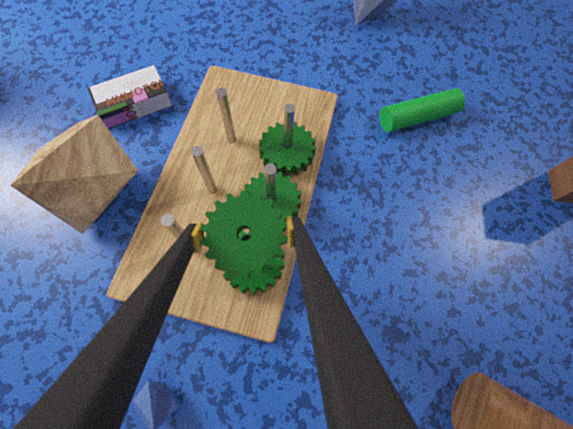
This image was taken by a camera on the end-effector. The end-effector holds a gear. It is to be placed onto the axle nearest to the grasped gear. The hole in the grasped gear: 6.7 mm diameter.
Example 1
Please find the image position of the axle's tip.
(247, 240)
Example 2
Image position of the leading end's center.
(246, 236)
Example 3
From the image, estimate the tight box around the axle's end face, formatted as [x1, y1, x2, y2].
[240, 234, 253, 247]
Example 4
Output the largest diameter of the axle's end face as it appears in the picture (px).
13 px
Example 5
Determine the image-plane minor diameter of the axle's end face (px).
13 px
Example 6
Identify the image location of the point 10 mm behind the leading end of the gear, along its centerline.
(244, 233)
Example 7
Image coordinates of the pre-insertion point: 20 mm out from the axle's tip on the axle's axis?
(243, 227)
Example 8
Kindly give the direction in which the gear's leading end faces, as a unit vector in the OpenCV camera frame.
[-0.03, 0.19, 0.98]
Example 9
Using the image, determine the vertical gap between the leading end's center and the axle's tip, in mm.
4.5 mm
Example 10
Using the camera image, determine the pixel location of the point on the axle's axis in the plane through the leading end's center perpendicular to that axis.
(246, 238)
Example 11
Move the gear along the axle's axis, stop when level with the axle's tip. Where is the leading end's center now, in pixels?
(247, 239)
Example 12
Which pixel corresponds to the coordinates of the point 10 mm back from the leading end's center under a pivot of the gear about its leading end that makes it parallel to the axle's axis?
(244, 229)
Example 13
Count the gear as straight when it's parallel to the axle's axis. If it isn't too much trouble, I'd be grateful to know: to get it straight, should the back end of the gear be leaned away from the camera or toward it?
Away
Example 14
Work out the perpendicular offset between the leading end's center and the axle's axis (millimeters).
0.9 mm
